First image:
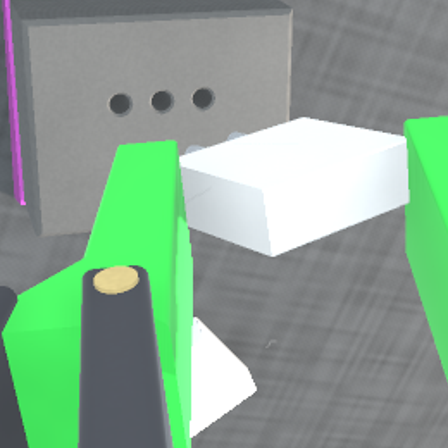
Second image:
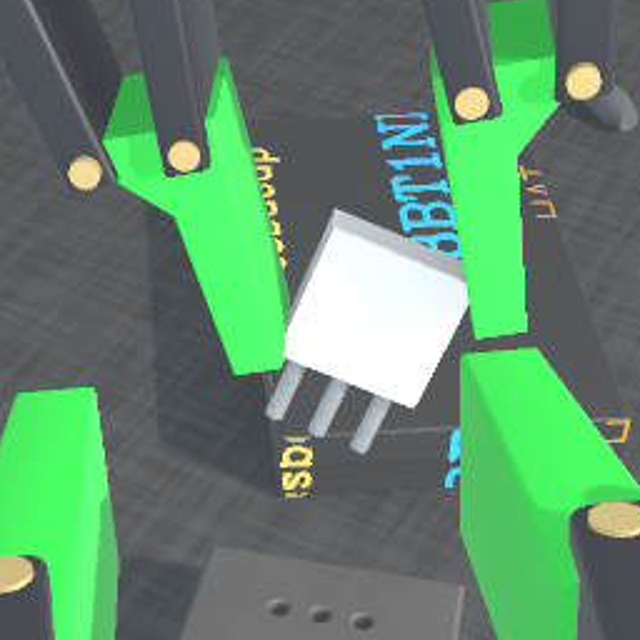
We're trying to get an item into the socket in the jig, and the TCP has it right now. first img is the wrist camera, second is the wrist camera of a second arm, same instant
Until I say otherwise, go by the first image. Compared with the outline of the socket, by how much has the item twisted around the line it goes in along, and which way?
Anticlockwise, 7°.
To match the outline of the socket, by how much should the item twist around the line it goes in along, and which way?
Clockwise, 7°.
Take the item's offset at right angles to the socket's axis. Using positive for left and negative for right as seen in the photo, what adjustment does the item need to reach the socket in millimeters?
-4 mm
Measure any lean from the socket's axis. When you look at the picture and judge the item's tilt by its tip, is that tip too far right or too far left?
The tip is too far left.
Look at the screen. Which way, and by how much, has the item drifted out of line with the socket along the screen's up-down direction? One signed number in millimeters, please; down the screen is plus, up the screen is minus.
-3 mm
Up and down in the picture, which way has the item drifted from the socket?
Up
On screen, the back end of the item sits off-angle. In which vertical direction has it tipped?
Up
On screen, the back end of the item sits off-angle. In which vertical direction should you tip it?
Down
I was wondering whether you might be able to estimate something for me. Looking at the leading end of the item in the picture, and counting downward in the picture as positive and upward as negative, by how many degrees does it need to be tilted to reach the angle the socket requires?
-7°
